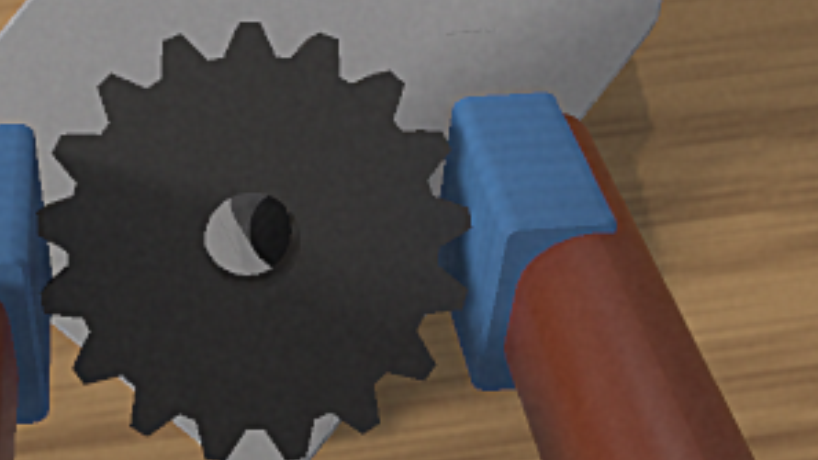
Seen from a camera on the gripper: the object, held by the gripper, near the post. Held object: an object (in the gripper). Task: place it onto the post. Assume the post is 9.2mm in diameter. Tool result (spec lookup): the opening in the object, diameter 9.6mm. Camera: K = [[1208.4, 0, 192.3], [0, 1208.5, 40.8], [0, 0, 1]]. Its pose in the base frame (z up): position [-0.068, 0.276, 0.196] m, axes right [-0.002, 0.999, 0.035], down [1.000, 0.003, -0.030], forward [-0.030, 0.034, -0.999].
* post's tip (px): [289, 230]
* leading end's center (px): [247, 230]
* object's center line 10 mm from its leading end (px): [252, 240]
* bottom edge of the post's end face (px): [289, 271]
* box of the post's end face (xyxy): [248, 189, 330, 271]
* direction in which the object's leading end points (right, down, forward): [-0.01, 0.06, 1.00]
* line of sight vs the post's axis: 10°
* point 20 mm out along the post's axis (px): [313, 256]
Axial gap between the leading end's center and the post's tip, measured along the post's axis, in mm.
Can't tell exactly from nearly end-on: roughly 0 to 9 mm. A look from the side would settle it.
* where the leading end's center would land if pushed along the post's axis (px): [245, 226]
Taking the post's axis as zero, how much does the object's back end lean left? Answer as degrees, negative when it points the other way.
2
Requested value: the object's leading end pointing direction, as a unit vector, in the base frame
[0.03, 0.03, -1.00]
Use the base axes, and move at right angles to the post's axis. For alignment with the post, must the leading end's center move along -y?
no
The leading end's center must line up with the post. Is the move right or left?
right
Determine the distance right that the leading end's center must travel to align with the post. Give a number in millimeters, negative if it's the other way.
5.0
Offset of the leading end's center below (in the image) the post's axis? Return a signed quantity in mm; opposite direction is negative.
-0.4
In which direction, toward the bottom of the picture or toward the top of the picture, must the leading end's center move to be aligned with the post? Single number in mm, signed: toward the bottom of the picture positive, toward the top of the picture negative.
0.4
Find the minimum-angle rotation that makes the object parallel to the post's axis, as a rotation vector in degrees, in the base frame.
[-2, 1, 0]
